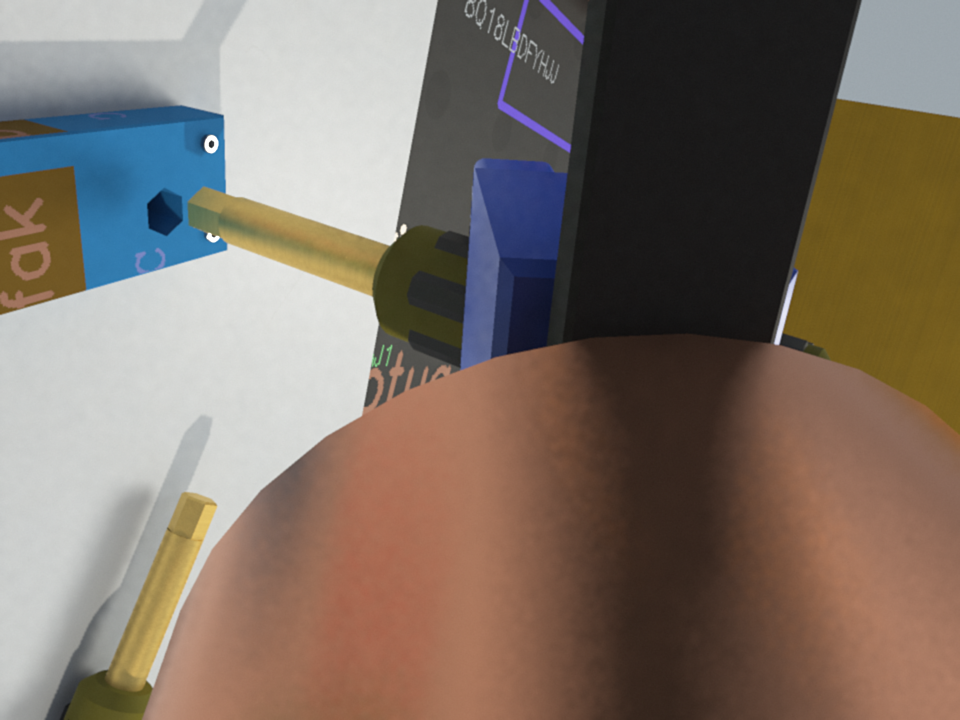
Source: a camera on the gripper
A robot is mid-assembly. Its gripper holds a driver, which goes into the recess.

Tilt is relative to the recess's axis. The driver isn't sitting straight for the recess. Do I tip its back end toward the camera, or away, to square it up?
Away
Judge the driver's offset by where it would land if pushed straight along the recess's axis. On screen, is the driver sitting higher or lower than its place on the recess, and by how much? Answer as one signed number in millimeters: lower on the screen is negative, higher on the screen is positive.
+2.9 mm
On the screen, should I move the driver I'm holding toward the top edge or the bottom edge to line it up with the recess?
bottom
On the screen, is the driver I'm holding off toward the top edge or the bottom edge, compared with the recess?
top
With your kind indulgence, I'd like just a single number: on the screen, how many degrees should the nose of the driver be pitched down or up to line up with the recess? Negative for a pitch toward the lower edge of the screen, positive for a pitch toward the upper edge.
-2°
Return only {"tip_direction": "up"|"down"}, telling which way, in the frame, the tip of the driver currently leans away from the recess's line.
{"tip_direction": "up"}
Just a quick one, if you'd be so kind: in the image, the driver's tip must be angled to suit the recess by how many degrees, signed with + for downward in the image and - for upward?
+2°
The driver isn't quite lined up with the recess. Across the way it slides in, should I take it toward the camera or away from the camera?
away
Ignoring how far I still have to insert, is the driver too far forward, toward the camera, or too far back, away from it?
It's too far forward.
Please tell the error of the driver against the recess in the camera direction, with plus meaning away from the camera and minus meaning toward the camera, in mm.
-1.3 mm
